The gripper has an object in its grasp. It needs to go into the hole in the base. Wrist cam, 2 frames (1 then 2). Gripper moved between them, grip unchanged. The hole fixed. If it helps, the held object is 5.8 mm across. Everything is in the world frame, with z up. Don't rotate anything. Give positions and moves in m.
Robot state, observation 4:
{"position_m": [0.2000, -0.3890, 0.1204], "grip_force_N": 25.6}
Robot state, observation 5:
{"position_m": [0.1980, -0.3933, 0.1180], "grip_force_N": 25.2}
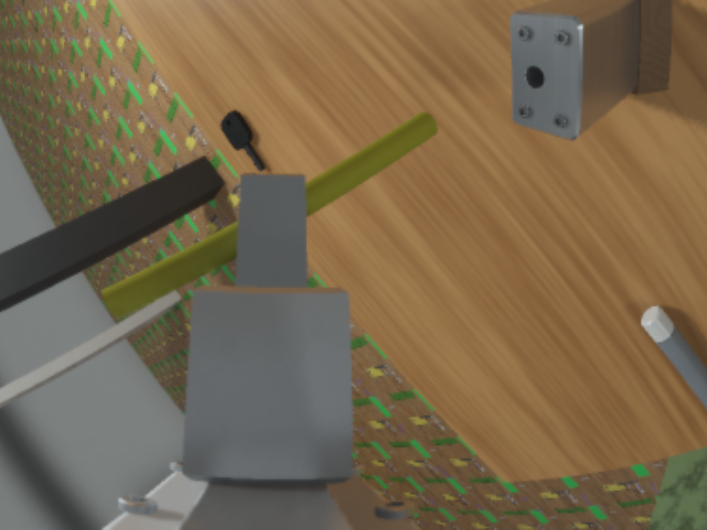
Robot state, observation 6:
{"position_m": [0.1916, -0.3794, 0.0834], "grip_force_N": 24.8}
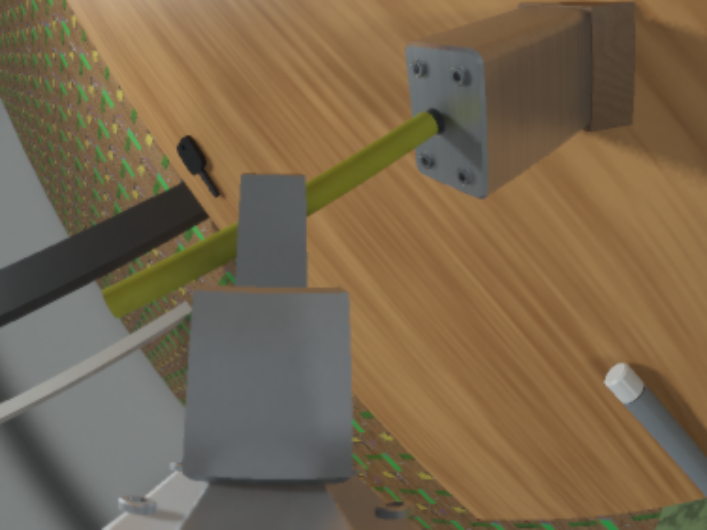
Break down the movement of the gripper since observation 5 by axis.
[-0.0064, 0.0139, -0.0346]
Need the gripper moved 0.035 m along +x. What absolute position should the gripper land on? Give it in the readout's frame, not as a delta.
[0.2266, -0.3794, 0.0834]
